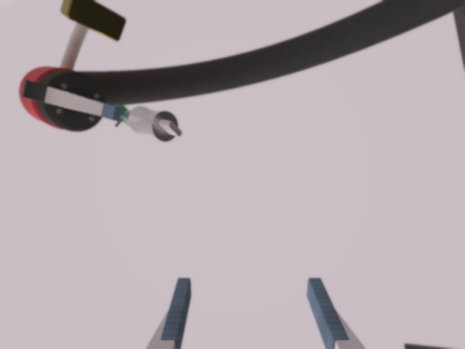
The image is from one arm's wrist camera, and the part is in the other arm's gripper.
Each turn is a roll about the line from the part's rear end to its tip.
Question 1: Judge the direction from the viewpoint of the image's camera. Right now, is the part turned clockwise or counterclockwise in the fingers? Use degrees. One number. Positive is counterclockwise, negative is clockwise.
-27
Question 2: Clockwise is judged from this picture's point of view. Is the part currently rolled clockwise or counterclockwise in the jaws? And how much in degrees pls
clockwise, 27°
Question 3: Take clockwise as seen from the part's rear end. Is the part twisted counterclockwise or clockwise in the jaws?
counterclockwise
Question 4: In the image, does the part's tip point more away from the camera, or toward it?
toward
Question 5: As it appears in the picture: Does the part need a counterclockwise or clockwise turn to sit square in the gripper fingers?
counterclockwise
